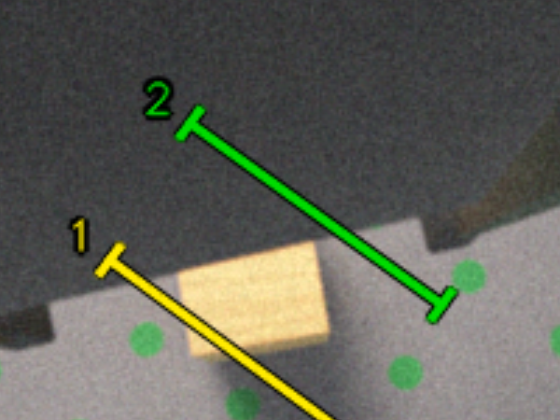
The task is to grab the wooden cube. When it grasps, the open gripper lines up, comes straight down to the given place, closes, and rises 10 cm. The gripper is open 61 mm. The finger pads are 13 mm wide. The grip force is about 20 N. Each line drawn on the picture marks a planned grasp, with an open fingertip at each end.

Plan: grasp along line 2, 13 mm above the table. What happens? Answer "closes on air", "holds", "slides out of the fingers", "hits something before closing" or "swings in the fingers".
slides out of the fingers
